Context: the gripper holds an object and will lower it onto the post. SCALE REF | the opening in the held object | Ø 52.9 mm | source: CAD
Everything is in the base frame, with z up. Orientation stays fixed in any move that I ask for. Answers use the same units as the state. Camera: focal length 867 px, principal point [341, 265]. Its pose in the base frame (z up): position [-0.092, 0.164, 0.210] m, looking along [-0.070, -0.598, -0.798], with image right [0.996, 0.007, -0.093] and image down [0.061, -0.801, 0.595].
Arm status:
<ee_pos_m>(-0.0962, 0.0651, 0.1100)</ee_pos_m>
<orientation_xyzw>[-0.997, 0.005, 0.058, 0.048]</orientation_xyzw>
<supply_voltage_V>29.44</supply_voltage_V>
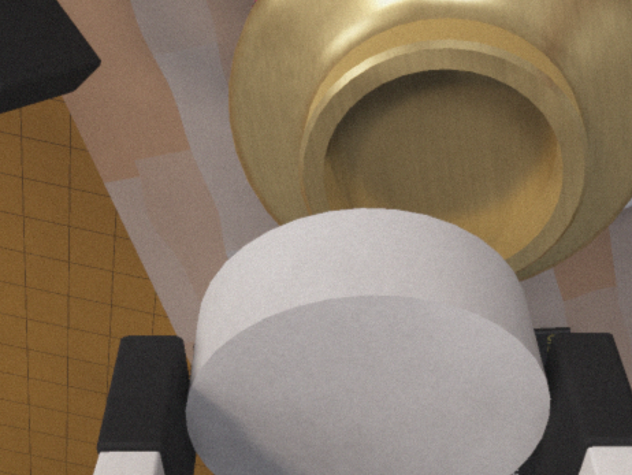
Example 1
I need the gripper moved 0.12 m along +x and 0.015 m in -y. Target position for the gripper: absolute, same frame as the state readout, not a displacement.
(0.0238, 0.0501, 0.1100)
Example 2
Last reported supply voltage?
29.44 V
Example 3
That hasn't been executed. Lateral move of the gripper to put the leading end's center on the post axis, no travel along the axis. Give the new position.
(-0.0842, 0.0827, 0.1100)
